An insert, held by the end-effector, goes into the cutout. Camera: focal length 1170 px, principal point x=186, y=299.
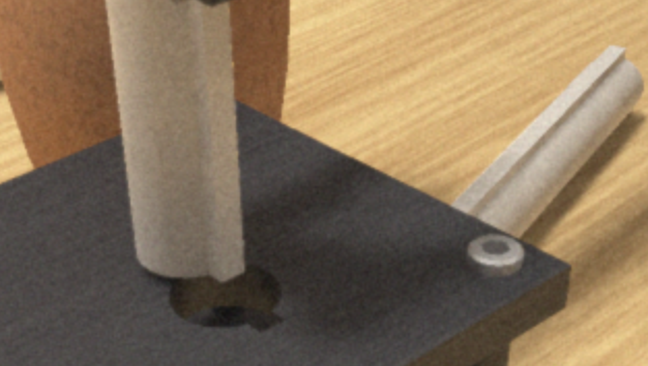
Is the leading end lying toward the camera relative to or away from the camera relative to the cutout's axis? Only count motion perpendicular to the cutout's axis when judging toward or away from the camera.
away

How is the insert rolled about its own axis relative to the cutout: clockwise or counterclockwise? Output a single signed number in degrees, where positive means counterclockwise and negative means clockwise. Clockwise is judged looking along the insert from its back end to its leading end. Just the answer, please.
-1.1

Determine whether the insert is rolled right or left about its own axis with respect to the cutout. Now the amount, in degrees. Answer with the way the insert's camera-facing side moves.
left, 1.1°

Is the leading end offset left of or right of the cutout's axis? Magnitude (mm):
left, 3.3 mm

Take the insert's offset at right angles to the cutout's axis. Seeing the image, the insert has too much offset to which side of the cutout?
The left
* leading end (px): x=189, y=247
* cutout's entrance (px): x=224, y=293
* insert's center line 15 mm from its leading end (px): x=178, y=122
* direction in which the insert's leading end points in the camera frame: [0.08, 0.81, 0.58]
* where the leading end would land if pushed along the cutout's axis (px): x=190, y=257
